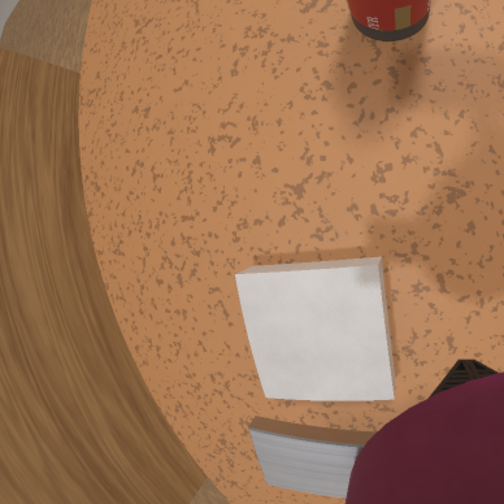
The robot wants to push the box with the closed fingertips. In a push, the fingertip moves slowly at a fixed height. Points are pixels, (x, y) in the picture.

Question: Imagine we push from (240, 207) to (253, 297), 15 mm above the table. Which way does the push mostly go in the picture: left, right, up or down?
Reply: down

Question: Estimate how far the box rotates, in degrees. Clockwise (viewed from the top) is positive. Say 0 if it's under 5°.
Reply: -16
